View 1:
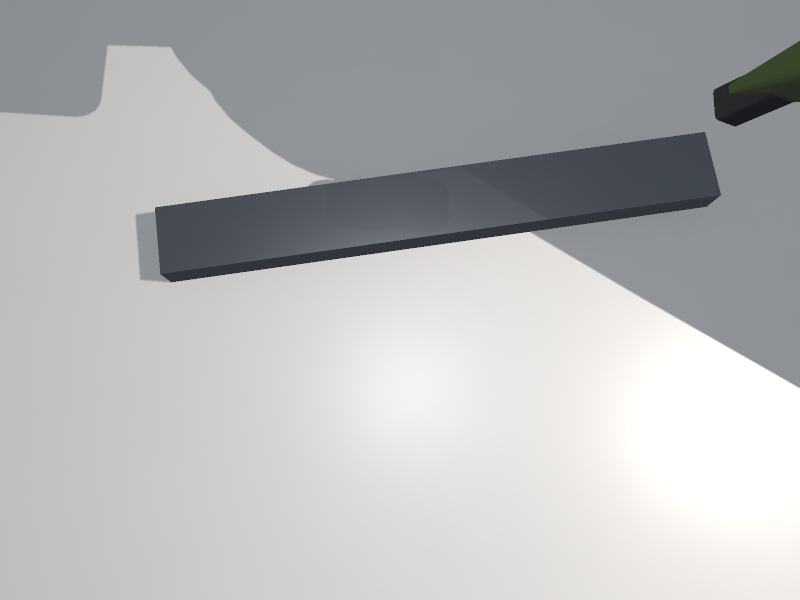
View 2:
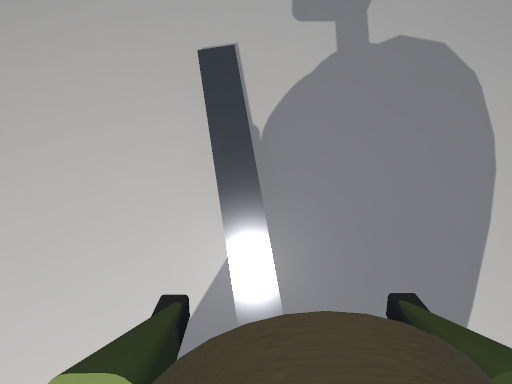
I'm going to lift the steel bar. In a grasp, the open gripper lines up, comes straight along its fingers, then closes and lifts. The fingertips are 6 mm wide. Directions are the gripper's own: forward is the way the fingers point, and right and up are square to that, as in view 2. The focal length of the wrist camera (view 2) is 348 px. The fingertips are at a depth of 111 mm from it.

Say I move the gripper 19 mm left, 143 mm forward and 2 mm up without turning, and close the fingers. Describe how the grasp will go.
It's held firmly, and lifts cleanly.

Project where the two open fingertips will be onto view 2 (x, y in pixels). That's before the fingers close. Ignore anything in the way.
[199, 189] and [287, 189]
